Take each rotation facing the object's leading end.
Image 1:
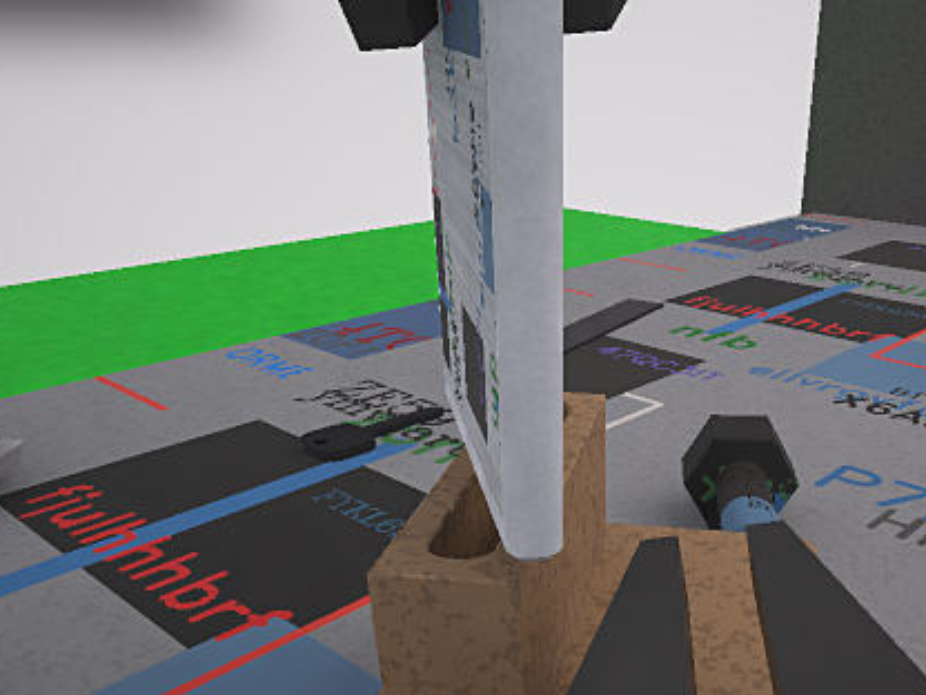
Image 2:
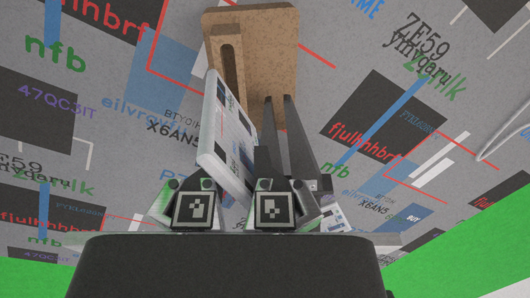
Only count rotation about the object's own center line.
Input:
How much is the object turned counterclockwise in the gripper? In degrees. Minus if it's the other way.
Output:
-28.1

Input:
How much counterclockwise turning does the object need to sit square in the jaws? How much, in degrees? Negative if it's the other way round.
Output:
28.1
